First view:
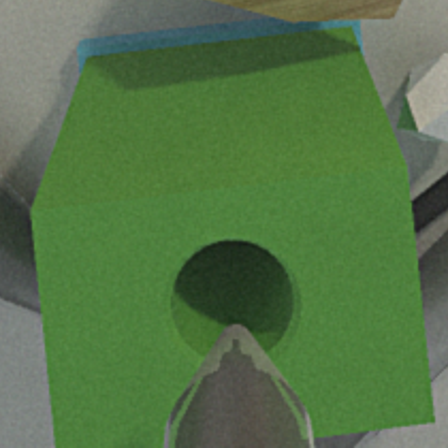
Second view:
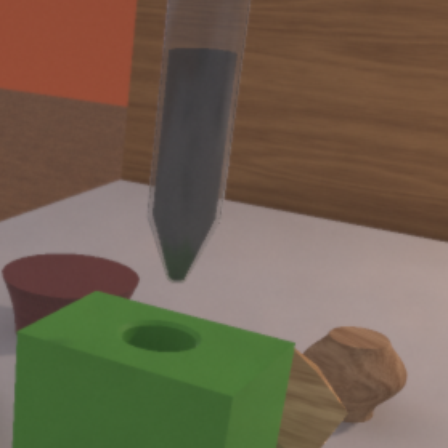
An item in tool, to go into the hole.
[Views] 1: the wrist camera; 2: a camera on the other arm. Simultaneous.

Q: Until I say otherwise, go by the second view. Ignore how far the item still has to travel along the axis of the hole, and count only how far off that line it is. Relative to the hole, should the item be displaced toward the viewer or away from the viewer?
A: Toward the viewer

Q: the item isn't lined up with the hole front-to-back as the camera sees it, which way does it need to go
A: forward, toward the camera

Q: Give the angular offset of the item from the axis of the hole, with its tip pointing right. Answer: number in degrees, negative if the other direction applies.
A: 0.2

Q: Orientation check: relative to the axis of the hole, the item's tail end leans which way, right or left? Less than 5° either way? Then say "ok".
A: ok

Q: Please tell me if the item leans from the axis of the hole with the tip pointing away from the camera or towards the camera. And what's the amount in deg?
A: away, 0.9°

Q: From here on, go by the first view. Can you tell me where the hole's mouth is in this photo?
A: (232, 306)

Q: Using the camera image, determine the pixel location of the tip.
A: (235, 340)

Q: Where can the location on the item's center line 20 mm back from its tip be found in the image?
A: (238, 436)

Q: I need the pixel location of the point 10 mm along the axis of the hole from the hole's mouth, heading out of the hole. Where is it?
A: (233, 343)

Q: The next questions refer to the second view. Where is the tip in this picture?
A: (176, 280)

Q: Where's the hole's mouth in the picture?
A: (159, 335)

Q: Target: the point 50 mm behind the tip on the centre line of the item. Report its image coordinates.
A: (194, 124)

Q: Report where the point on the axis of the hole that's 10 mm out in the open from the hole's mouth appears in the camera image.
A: (162, 307)

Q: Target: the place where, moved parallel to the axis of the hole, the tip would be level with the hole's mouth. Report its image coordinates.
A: (170, 330)

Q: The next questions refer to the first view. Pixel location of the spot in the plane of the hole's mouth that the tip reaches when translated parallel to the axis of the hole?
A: (233, 274)
